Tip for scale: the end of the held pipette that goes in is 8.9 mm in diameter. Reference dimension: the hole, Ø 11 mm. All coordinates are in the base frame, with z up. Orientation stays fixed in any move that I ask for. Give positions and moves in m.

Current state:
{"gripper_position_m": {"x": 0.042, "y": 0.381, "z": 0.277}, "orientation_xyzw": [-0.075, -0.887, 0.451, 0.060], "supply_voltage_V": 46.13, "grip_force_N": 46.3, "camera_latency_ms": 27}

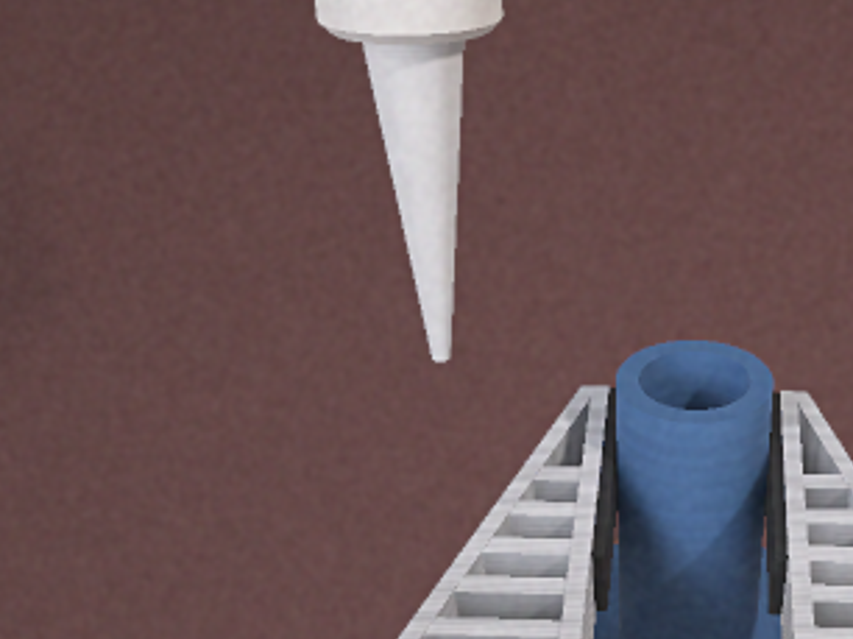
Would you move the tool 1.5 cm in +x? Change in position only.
{"x": 0.015, "y": 0.000, "z": 0.000}
